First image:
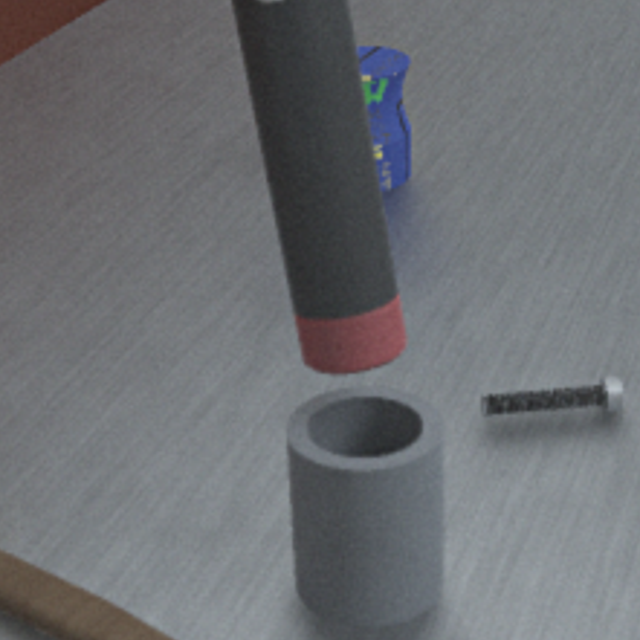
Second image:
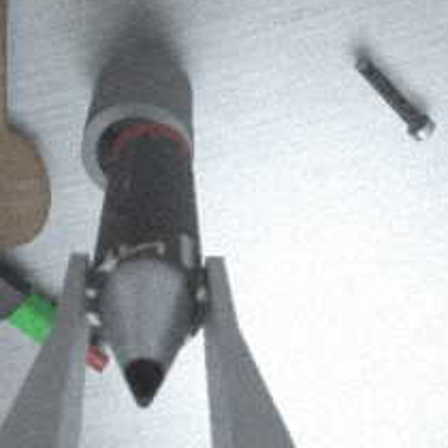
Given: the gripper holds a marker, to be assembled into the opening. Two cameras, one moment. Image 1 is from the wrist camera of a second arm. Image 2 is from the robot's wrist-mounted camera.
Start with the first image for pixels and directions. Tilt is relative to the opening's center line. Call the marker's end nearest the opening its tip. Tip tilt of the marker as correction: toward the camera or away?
As correction, the tip should be tilted 8° away from the camera.
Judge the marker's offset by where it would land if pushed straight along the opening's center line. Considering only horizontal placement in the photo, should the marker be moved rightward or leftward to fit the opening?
It should be moved rightward.
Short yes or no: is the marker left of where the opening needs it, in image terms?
Yes
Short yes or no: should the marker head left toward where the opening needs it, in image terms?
No
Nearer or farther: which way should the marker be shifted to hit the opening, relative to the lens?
Nearer
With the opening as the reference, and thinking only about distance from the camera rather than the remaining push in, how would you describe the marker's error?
Further from the camera than the target
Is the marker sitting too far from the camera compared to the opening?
Yes
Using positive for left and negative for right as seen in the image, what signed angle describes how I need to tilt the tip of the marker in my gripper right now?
8°
